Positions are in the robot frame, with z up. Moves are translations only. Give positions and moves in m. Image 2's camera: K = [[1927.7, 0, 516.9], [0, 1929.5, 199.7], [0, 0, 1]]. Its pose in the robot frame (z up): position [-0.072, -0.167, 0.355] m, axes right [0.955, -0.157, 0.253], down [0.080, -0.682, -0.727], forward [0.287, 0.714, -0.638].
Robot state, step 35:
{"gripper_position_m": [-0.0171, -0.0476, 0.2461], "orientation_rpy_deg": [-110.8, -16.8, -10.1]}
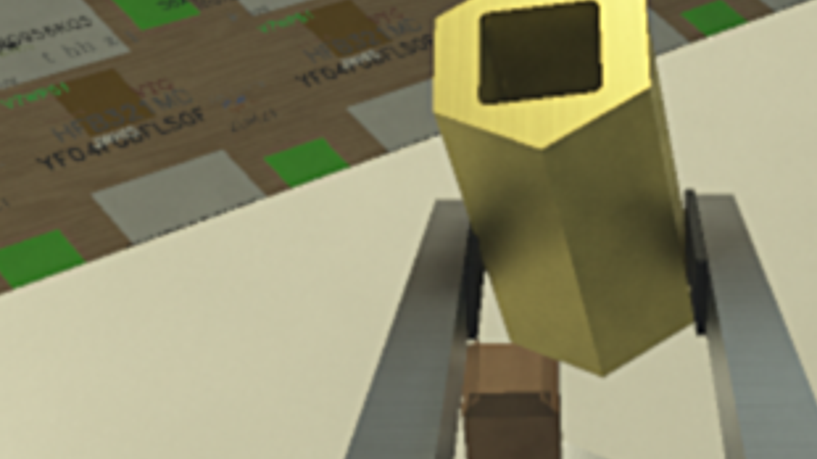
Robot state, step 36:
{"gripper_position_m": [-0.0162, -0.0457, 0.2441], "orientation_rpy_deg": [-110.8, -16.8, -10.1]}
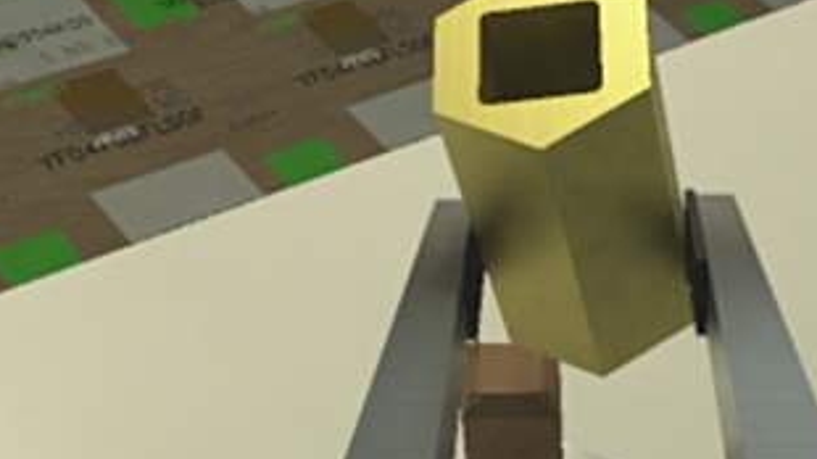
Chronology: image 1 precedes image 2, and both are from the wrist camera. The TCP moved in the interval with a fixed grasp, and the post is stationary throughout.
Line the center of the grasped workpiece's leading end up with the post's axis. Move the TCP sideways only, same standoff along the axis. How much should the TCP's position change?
[-0.0083, 0.0010, -0.0026]
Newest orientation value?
[-110.8, -16.8, -10.1]
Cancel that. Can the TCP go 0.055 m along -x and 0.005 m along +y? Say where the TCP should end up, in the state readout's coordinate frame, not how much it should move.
[-0.0712, -0.0407, 0.2441]
